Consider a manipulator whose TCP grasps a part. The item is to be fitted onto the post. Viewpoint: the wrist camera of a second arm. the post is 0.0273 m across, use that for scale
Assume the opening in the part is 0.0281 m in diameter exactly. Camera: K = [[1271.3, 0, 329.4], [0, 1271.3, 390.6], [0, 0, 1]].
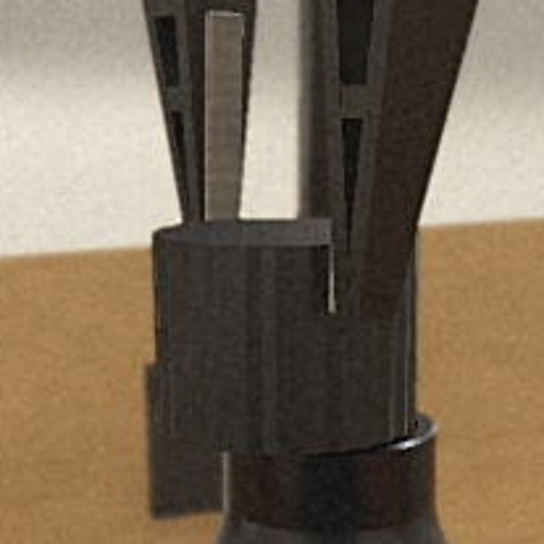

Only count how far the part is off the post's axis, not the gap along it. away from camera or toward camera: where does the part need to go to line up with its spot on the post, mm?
away from camera, 2.9 mm
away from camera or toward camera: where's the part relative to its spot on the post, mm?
toward camera, 2.9 mm
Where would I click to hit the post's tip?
(329, 421)
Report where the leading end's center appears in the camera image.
(287, 419)
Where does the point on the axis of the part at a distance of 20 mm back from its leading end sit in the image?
(285, 259)
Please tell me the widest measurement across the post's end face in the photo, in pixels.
206 px
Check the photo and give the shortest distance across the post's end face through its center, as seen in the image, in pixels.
52 px
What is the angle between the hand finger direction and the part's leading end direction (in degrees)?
2°
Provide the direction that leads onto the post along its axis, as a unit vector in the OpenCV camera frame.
[0.00, 0.97, 0.23]
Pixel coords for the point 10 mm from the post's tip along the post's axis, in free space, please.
(329, 344)
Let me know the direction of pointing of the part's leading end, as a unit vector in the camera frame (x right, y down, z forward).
[0.00, 0.97, 0.23]
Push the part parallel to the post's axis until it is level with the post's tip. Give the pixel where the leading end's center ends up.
(287, 428)
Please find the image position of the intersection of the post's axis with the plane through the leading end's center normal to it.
(329, 413)
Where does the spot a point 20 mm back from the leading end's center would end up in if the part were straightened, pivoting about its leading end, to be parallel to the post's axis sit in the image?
(285, 259)
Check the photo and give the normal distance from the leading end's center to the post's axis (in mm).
6.1 mm
